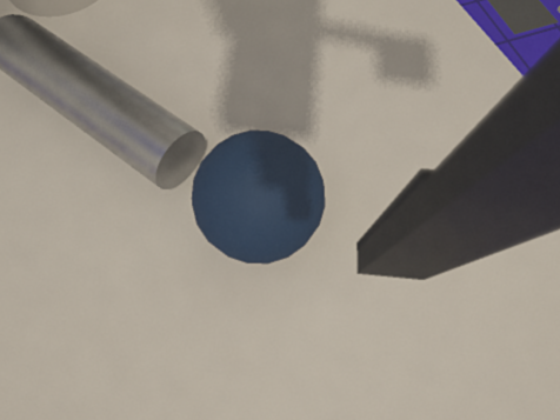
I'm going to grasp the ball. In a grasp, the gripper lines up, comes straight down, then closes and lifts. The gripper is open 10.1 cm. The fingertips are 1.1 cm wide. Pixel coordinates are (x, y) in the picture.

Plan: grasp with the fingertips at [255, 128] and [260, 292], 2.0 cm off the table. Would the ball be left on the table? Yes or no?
No
